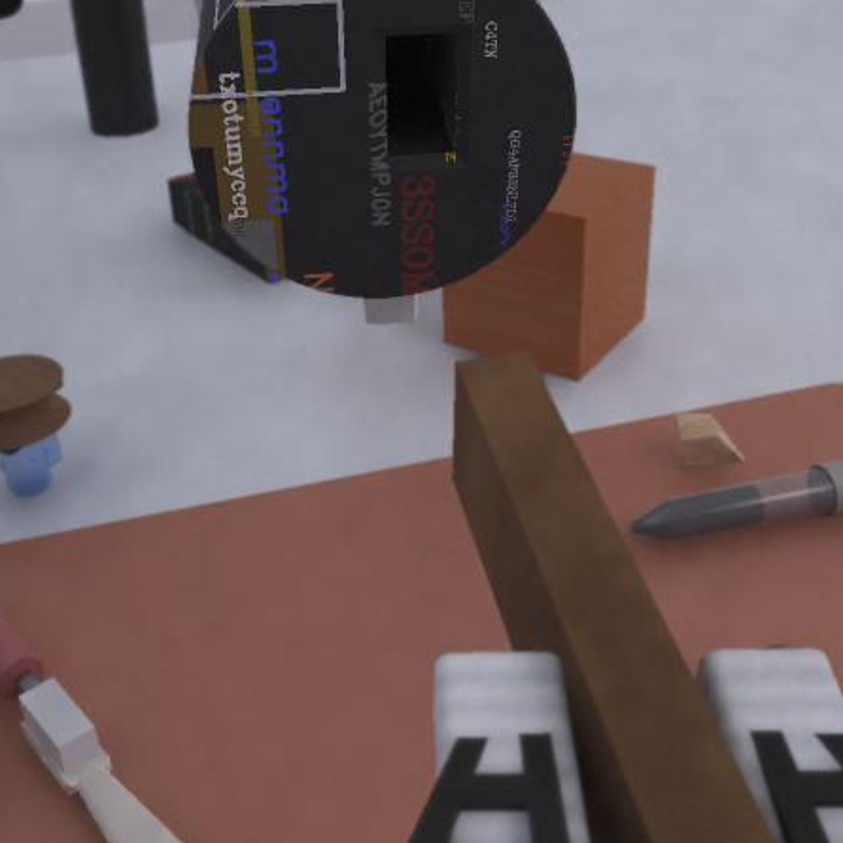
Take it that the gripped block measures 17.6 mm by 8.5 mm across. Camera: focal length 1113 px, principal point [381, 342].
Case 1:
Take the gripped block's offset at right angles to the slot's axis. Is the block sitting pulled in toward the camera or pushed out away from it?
Pushed out away from the camera, 10.6 mm.

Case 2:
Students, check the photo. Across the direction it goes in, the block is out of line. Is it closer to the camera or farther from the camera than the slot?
Farther

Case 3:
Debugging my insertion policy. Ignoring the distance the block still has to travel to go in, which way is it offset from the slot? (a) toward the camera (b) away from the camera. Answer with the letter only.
b

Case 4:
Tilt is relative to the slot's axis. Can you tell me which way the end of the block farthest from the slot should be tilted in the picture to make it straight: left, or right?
Left
